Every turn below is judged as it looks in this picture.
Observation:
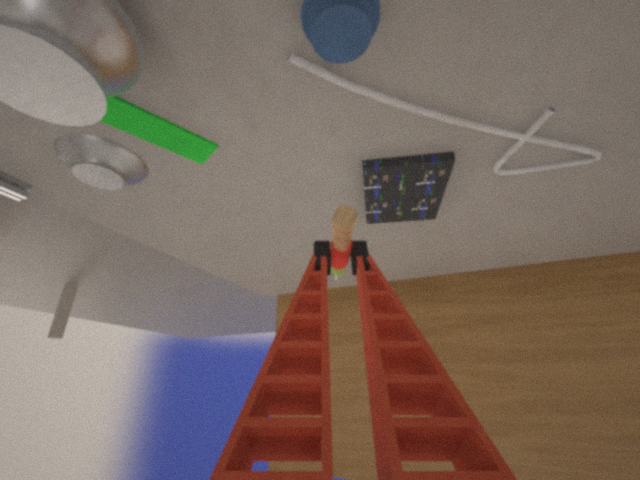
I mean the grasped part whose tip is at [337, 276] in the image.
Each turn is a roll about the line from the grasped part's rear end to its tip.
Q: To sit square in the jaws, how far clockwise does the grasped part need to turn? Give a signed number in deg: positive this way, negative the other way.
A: -27
